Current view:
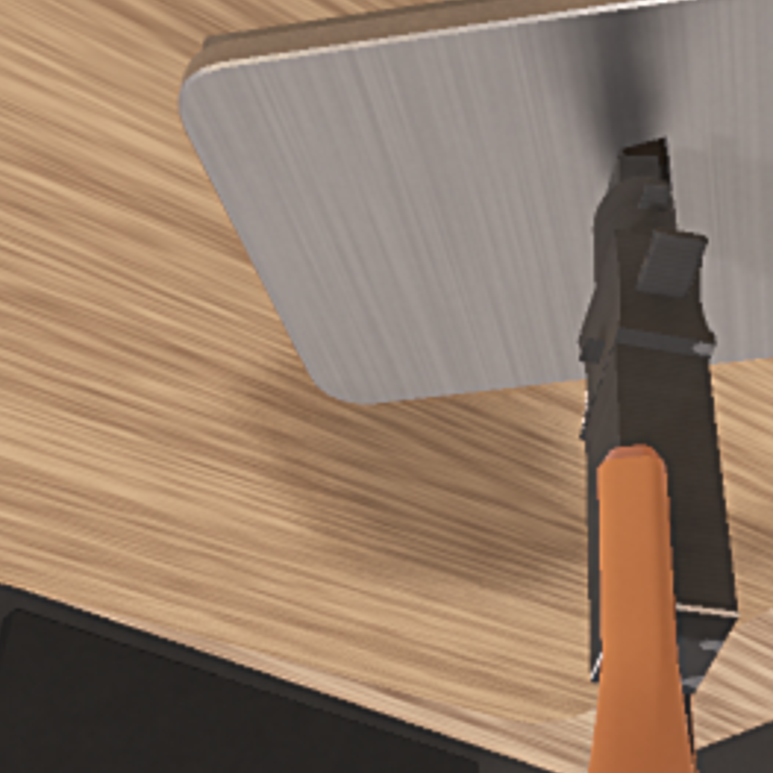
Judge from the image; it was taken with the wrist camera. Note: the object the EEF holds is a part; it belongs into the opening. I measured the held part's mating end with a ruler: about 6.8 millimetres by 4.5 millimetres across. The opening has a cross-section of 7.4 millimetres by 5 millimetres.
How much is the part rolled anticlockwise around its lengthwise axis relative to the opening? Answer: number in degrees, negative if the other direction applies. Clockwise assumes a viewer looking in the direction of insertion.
-22
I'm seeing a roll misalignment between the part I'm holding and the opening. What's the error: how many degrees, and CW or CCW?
22° CW
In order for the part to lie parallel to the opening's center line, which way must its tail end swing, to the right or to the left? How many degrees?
Right, 1°
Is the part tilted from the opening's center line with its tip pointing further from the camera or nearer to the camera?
Further
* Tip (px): (630, 176)
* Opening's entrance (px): (646, 166)
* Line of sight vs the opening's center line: 42°
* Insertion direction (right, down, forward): [-0.03, -0.81, 0.59]
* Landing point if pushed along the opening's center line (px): (630, 173)
